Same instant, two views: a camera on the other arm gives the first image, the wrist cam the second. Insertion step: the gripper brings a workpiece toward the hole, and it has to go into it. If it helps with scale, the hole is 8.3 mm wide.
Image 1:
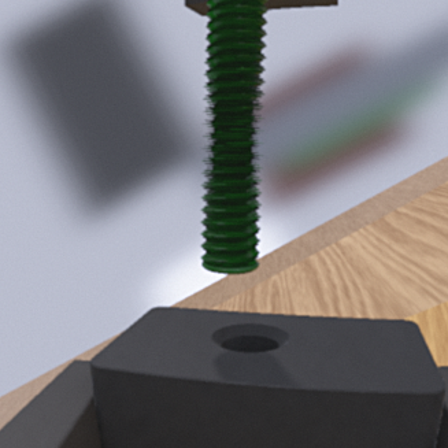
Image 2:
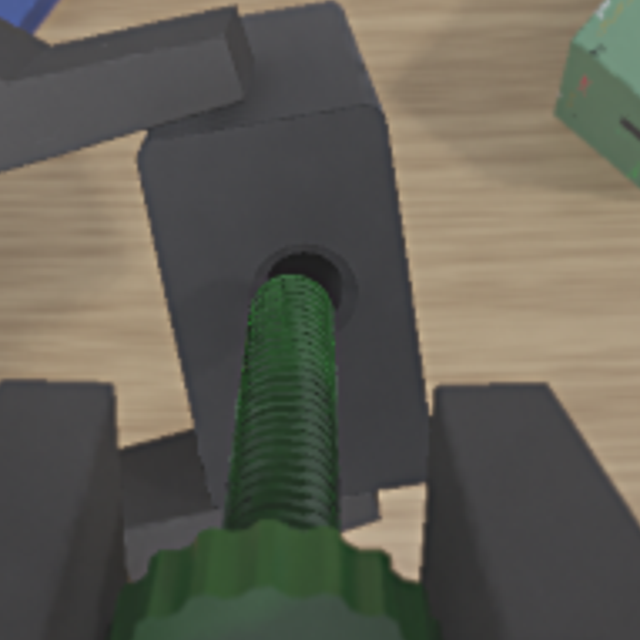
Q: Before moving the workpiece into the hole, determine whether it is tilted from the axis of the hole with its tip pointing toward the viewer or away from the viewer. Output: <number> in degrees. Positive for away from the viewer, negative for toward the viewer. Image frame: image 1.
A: 2
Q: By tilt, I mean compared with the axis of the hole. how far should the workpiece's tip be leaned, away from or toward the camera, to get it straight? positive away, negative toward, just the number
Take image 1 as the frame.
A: -2°
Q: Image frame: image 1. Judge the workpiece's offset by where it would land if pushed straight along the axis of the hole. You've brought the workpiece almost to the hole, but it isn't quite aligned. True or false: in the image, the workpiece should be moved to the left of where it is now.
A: False
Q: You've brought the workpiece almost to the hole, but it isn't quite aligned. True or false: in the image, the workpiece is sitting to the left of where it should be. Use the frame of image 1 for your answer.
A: True
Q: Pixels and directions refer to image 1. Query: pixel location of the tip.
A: (230, 267)
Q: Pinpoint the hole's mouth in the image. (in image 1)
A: (250, 337)
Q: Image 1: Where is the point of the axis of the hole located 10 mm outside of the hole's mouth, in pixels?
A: (251, 267)
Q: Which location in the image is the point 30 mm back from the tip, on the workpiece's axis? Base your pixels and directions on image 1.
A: (236, 37)
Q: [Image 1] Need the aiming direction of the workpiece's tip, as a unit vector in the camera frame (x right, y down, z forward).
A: [-0.03, 0.97, 0.23]
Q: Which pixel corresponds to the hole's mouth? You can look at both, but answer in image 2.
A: (304, 294)
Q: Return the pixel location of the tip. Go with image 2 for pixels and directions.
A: (291, 311)
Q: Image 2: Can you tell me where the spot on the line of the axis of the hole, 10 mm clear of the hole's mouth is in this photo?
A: (306, 334)
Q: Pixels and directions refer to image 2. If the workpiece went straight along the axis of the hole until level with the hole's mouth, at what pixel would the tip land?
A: (290, 272)
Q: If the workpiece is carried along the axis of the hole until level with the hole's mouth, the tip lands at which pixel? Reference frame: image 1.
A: (230, 338)
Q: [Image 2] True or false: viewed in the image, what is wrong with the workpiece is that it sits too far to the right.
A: False
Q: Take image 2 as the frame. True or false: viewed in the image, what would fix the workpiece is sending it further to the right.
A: True
